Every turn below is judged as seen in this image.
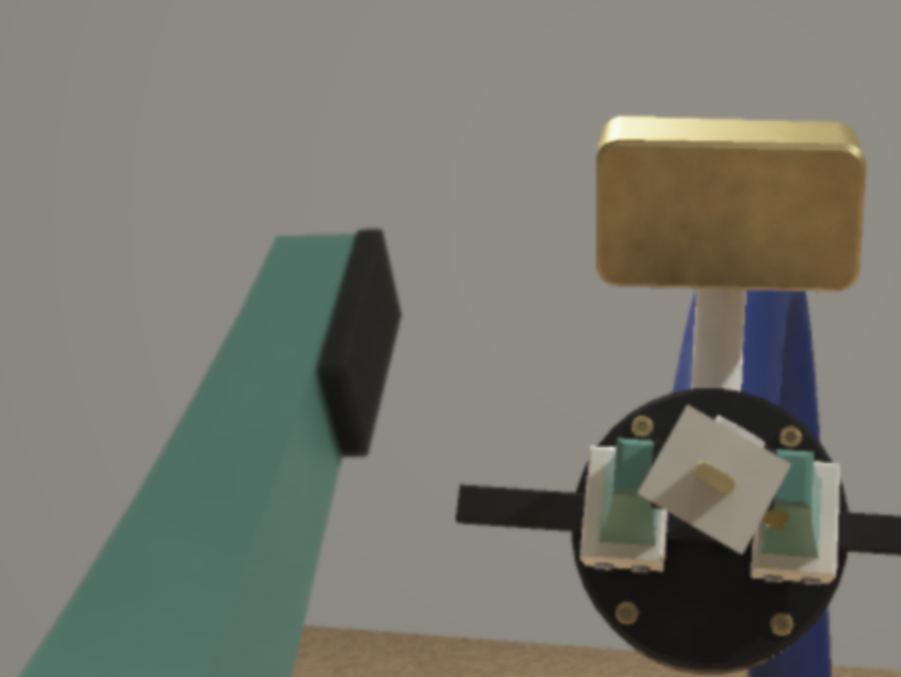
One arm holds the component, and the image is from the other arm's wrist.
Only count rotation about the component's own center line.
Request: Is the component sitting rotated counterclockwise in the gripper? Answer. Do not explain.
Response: No
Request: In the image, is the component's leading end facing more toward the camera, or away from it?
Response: Toward
